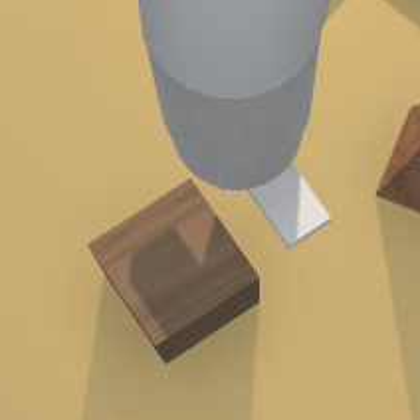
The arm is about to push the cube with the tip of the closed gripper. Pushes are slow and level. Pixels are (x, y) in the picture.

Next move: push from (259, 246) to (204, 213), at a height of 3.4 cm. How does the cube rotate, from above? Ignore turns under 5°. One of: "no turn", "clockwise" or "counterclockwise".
counterclockwise
